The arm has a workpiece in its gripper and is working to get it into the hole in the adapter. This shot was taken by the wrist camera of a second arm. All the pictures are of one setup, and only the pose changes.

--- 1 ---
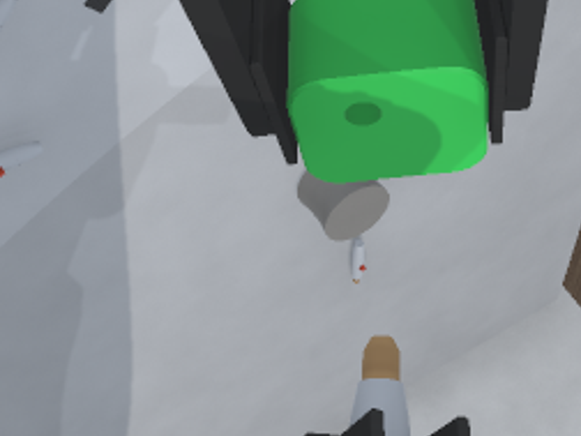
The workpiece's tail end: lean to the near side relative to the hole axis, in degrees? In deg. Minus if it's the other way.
-5
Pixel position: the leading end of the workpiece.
x=382, y=338
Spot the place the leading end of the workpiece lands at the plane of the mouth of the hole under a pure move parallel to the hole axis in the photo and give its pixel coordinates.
x=369, y=124

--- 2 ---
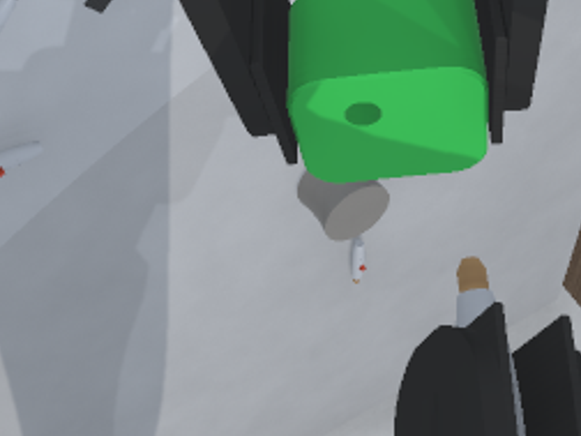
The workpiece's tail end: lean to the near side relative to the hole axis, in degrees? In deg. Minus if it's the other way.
-7
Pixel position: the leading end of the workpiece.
x=469, y=260
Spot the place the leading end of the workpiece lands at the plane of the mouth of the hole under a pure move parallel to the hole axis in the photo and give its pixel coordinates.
x=462, y=193

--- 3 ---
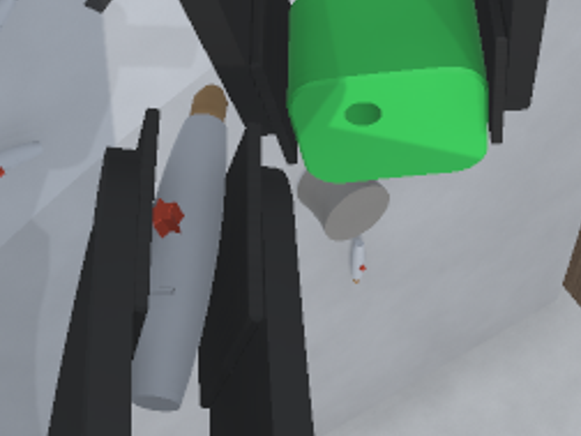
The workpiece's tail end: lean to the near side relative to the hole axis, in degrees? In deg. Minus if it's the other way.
-3
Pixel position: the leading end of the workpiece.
x=212, y=91
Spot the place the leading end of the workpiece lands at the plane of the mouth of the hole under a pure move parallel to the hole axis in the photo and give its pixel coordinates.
x=213, y=79

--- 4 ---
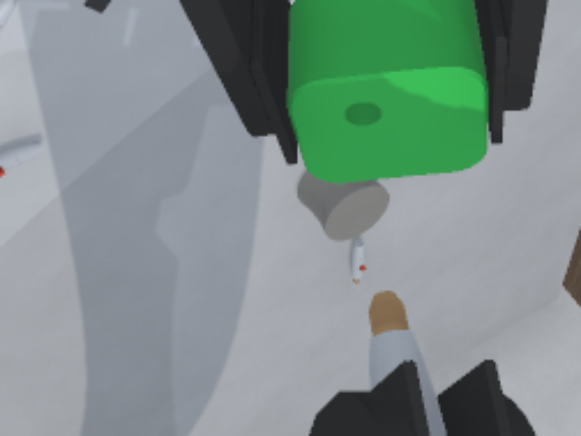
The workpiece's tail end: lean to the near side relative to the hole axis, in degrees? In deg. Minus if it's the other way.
-3
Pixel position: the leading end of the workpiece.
x=384, y=295
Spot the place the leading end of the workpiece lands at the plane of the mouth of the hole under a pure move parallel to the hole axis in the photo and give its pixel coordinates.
x=373, y=123

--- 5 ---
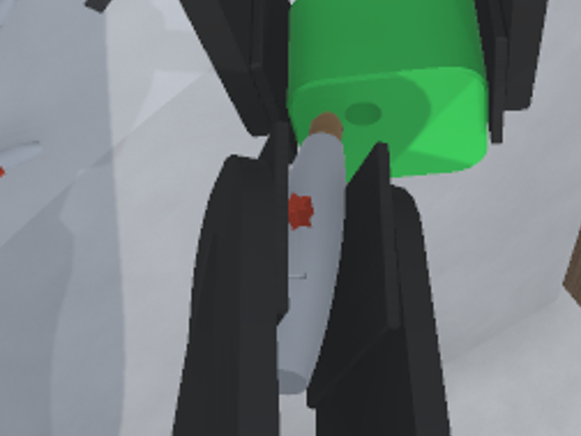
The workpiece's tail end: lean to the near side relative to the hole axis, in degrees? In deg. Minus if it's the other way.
9
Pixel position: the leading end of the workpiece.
x=328, y=119
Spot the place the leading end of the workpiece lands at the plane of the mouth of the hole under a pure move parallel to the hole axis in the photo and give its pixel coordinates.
x=328, y=116

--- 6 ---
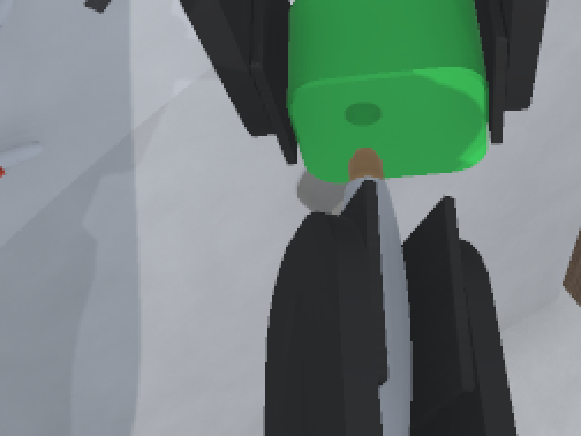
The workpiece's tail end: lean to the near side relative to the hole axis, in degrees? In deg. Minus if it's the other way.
0
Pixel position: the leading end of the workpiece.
x=365, y=153
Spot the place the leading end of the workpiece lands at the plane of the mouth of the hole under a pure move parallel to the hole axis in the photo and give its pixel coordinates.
x=363, y=114

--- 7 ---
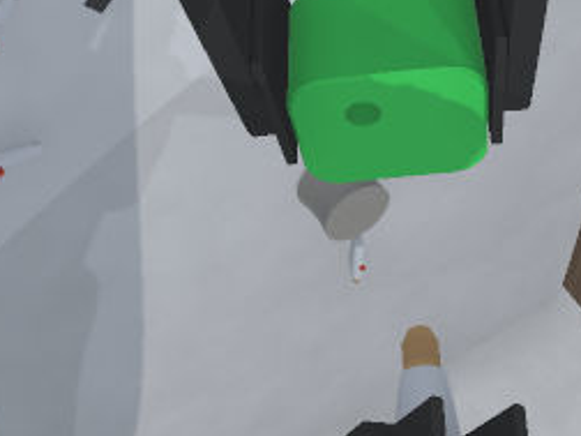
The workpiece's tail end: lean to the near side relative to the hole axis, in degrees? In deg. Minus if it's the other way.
0
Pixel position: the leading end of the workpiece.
x=419, y=330
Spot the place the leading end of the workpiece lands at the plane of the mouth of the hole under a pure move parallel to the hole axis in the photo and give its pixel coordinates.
x=402, y=123

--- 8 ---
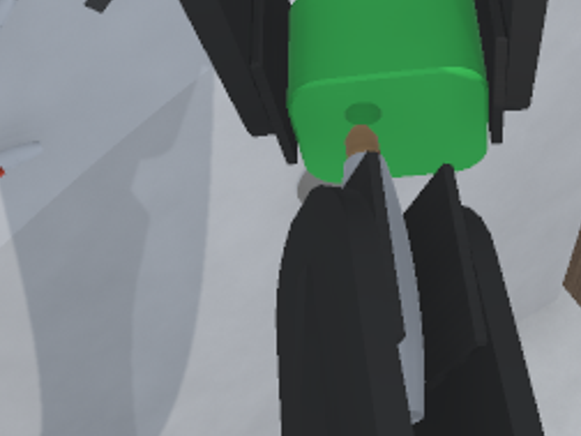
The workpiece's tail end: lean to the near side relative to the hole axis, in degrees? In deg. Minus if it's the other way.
0
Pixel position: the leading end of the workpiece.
x=360, y=130
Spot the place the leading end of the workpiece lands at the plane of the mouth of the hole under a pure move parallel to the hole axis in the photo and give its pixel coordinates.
x=359, y=119
